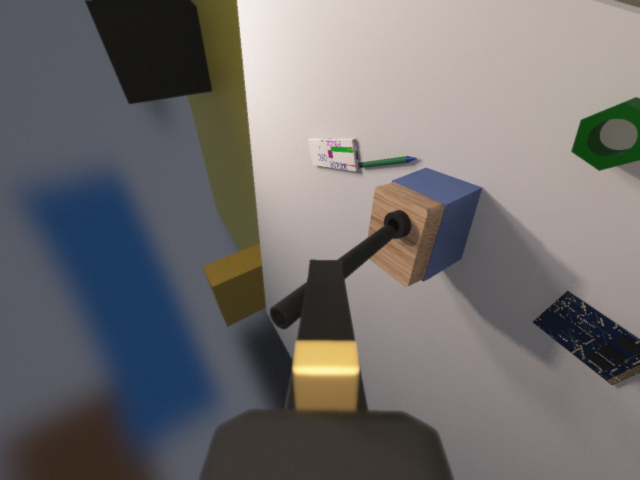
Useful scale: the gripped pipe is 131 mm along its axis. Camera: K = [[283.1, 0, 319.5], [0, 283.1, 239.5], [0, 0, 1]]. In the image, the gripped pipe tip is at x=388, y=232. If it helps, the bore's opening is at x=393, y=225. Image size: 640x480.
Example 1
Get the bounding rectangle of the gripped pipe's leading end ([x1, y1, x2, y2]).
[380, 224, 395, 239]
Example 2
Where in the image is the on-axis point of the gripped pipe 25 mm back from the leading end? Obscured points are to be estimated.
x=374, y=242
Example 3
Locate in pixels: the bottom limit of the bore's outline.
x=395, y=233
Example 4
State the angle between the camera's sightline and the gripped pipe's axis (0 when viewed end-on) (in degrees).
31°
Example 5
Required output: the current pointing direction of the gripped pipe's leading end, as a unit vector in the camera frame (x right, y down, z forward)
[0.59, -0.34, 0.73]
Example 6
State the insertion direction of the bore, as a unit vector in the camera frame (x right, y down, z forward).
[0.84, -0.26, 0.48]
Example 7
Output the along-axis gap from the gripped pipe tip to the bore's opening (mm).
10.8 mm
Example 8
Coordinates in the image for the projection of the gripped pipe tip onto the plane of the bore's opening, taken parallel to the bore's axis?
x=397, y=229
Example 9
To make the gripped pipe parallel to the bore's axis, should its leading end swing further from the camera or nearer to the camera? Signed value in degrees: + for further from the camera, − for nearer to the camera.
-19
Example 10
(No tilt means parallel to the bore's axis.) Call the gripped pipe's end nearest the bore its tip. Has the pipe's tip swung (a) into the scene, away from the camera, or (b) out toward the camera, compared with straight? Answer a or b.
a
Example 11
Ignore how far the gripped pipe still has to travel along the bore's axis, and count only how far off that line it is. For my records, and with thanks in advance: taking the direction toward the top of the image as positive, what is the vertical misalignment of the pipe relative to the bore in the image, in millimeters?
-3.9 mm
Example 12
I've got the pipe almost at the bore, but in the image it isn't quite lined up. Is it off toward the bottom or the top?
bottom
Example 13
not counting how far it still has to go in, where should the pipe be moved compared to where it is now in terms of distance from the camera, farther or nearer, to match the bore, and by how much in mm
farther, 3.3 mm
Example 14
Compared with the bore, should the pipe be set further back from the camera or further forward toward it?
Further back
